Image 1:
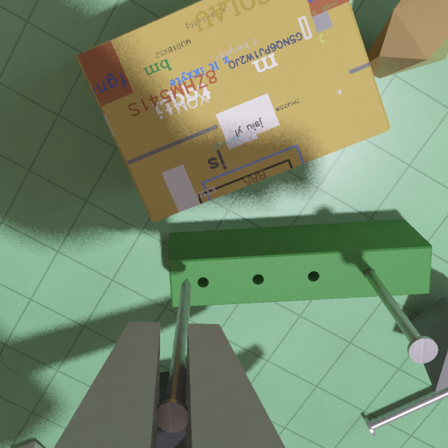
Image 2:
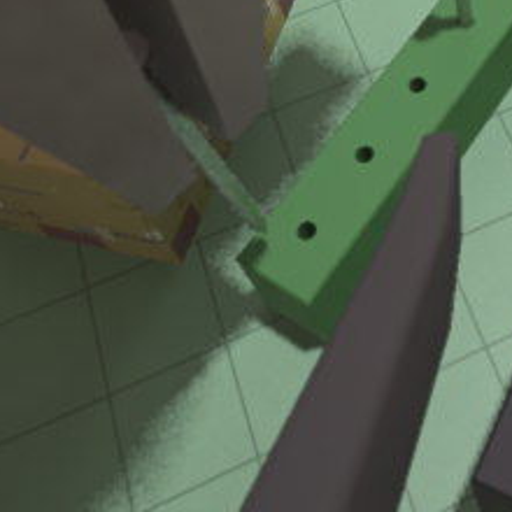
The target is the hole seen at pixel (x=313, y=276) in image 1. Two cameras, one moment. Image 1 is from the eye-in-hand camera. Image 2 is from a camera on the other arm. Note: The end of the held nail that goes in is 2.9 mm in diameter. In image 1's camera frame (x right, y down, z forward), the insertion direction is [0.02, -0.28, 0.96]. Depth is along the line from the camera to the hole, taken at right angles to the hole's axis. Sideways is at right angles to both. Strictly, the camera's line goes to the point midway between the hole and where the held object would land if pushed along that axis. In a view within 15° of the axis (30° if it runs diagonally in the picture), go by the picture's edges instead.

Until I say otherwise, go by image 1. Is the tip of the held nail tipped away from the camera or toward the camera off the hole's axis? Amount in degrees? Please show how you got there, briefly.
Tip at [187, 279]
50 mm back along its center line: [174, 394]
If it were straight, that would be at [189, 400]
The difference has a component of 9.6 px toward the camera
At about 4.45 px/mm, that's 9.6 / 4.45 = 2.2 mm
Its tail end leans asin(2.2 / 50) = 3° that way, so its tip points away from the camera
=> away, 3°
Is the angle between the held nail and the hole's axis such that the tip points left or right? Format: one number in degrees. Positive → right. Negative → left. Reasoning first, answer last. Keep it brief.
Tip at [187, 279]
50 mm back along its center line: [174, 394]
If it were straight, that would be at [189, 400]
The difference has a component of 12.7 px left
At about 5.12 px/mm, that's 12.7 / 5.12 = 2.5 mm
Its tail end leans asin(2.5 / 50) = 3° that way, so its tip points right
=> 3
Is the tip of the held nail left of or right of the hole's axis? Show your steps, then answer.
Tip at [187, 279], hole at [313, 276]
Gap along the axis ≈ 4.3 mm
Pushed straight in, it lands at [186, 272]
Its miss has a component of 121.7 px left
Scale that way ≈ 3.52 px/mm
Offset = 121.7 / 3.52 = 34.6 mm
=> left
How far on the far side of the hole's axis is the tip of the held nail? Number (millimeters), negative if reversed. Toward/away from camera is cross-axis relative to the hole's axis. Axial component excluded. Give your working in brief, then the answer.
Image 1: tip at [187, 279], hole at [313, 276]
Image 2: tip at [266, 232], hole at [417, 85]
Let g be the gap along the axis, d the offset away from image 1's camera, and s the offset to the right in image 1
s ≈ -34.6 mm
In image 1 it looks -12.8 mm out along the axis: 0.5 g + 0.85 d + 0.18 s = -12.8
In image 2 it looks -17.1 mm out along the axis: 0.51 g - 0.49 d + 0.7 s = -17.1
Solving: g = 4.2 mm, d = -10.2 mm
=> -10.2
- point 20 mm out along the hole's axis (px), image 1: [331, 313]
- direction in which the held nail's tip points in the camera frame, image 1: [0.08, -0.25, 0.97]
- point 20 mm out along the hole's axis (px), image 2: [403, 23]
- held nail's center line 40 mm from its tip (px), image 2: [175, 119]
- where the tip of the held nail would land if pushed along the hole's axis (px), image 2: [272, 242]
